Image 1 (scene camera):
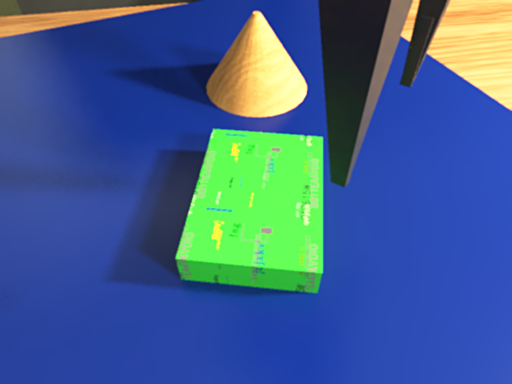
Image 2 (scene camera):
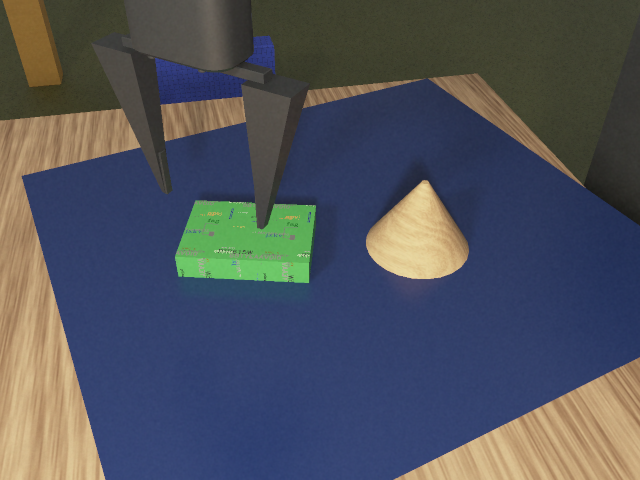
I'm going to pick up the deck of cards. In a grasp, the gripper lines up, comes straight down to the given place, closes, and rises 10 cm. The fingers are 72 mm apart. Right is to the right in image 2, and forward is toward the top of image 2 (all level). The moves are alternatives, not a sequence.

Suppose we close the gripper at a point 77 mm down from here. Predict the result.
A finger hits the deck of cards on the way in.

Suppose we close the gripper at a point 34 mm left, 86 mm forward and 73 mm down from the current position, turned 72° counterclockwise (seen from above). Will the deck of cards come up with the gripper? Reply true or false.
false
